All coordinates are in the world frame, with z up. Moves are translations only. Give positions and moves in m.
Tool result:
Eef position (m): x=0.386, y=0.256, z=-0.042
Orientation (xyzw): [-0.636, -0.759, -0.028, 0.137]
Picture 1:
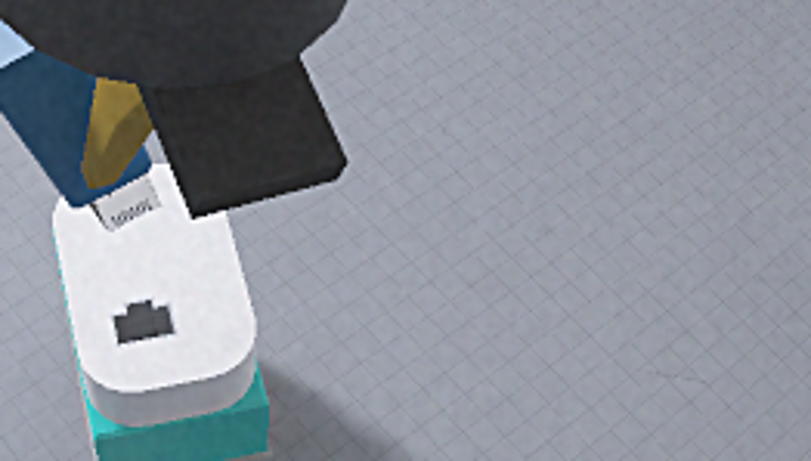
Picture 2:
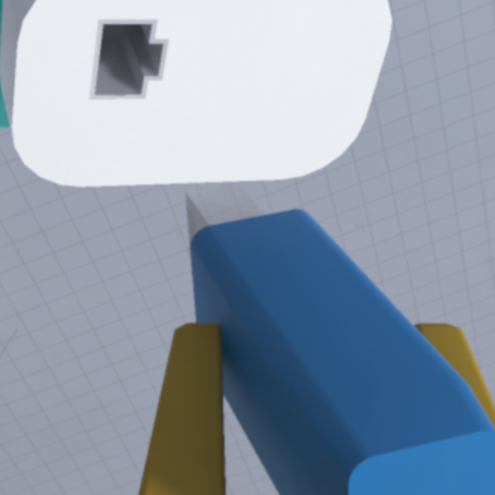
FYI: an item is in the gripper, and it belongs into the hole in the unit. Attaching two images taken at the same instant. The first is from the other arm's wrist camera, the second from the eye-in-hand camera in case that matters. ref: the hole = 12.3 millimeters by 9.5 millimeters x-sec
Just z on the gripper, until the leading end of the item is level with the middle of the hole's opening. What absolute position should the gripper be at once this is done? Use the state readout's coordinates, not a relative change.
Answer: x=0.386, y=0.256, z=-0.080
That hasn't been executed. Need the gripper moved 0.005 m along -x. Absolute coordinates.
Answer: x=0.381, y=0.256, z=-0.042
